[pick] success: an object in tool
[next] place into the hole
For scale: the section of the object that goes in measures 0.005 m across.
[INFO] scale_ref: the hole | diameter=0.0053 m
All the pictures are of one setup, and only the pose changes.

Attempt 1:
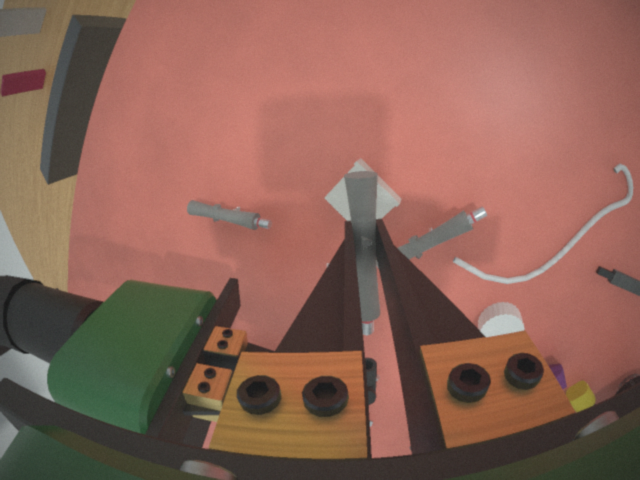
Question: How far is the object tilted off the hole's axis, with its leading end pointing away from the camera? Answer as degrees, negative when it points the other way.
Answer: 0

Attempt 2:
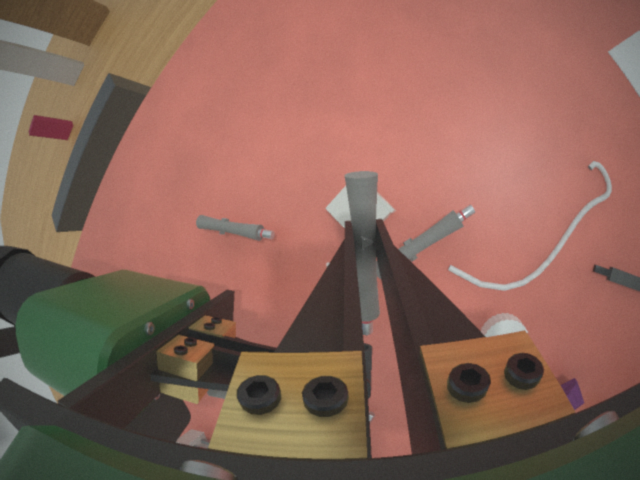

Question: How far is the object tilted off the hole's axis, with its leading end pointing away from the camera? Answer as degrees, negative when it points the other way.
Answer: 20

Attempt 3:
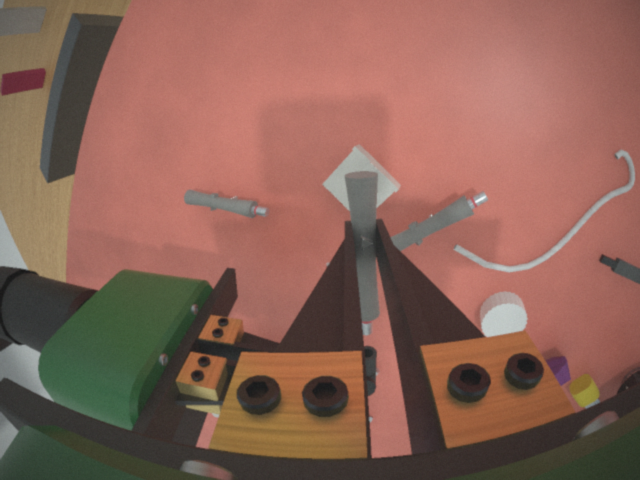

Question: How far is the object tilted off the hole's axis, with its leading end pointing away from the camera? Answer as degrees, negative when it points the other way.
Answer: 0
